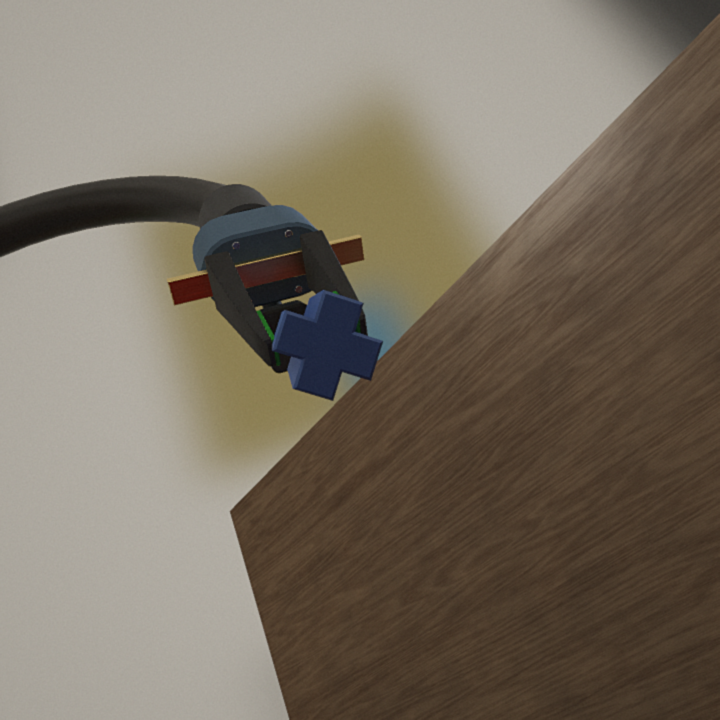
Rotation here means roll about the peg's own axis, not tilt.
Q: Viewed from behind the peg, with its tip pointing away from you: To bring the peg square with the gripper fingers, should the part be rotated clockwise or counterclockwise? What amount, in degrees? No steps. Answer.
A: Clockwise, 32 degrees
